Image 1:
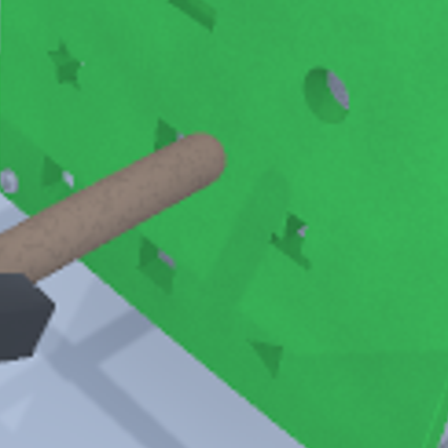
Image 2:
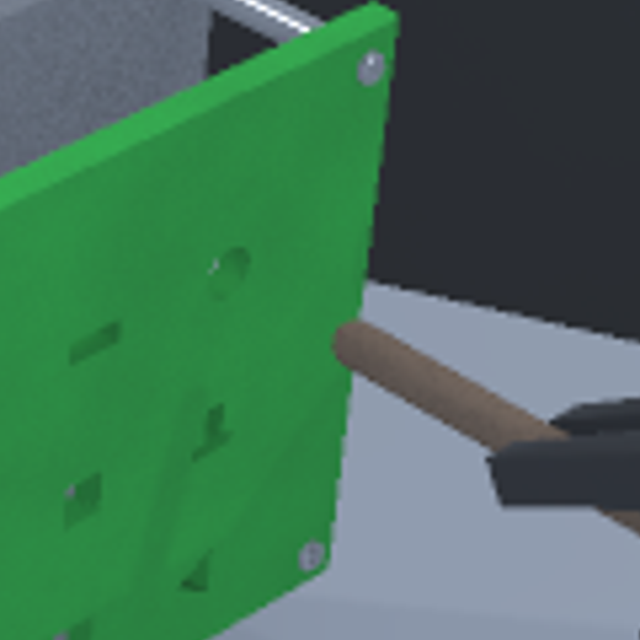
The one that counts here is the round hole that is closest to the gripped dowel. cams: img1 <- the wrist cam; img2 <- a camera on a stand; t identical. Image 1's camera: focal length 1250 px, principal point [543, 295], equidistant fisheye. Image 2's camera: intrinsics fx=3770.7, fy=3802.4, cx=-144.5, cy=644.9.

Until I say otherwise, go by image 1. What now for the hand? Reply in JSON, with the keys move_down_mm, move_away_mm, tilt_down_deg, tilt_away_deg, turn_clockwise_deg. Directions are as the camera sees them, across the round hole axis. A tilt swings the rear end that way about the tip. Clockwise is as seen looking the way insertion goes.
{"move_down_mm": 0.2, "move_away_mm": 0.1, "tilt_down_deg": 0, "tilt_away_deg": 0, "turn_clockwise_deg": 0}
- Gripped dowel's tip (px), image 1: [217, 150]
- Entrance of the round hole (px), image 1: [325, 96]
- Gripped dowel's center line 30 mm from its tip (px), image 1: [10, 262]
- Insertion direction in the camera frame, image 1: [0.53, -0.45, 0.72]
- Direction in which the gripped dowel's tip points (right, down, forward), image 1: [0.54, -0.45, 0.72]
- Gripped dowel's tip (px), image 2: [338, 334]
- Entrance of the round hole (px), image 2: [229, 273]
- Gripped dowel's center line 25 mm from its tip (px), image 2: [491, 420]
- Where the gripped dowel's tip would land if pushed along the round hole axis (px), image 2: [229, 272]
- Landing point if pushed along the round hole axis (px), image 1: [325, 94]

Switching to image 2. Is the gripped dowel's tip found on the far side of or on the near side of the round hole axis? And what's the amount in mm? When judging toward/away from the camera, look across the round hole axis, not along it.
0 mm
